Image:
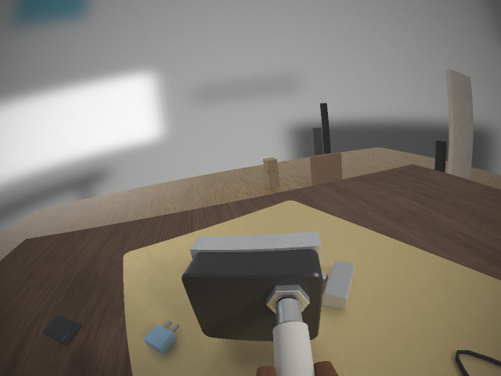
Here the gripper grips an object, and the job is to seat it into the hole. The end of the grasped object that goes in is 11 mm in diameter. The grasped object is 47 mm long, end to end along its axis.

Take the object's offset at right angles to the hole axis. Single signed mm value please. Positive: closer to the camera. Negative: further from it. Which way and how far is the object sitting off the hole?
4.9
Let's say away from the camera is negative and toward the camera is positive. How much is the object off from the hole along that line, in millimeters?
+4.9 mm
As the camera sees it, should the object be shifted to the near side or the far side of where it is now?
the far side
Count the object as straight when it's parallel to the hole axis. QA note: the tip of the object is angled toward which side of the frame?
Left
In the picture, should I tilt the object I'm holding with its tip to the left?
No
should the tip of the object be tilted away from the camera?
yes
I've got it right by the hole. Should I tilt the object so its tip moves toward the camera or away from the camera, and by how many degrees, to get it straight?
Tip away from the camera, 12°
